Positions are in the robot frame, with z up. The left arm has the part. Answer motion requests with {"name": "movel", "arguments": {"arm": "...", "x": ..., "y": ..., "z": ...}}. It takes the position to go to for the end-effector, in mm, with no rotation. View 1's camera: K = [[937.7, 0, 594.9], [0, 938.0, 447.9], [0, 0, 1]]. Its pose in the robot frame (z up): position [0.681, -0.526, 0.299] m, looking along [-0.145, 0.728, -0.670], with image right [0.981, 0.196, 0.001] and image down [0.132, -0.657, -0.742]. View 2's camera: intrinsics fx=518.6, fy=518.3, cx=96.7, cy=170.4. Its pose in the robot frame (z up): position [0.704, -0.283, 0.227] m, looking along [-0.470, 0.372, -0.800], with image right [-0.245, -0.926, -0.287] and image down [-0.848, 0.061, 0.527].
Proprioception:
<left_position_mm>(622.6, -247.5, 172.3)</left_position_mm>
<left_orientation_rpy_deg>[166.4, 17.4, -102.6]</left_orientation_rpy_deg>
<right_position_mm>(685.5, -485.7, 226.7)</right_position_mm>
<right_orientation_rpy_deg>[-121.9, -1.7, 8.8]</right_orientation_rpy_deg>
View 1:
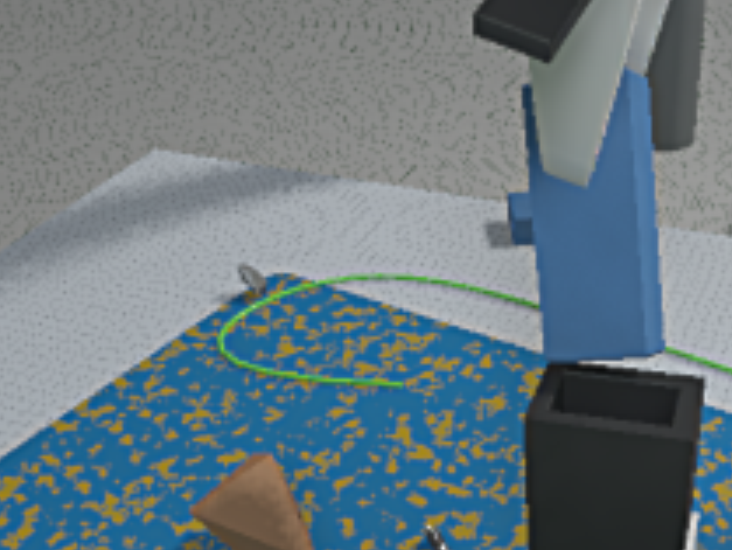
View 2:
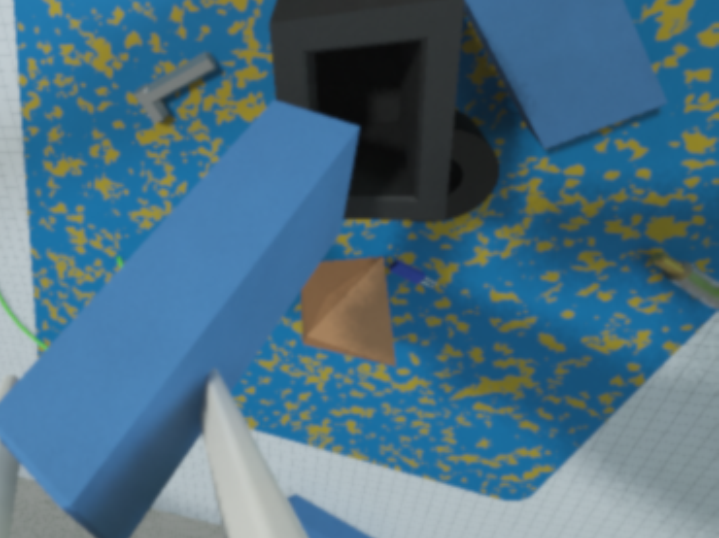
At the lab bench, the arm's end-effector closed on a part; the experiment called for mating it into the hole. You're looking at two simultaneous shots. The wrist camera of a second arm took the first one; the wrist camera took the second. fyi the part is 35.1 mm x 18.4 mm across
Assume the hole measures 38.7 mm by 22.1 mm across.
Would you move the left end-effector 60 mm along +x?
{"name": "movel", "arguments": {"arm": "left", "x": 682.6, "y": -247.5, "z": 172.3}}
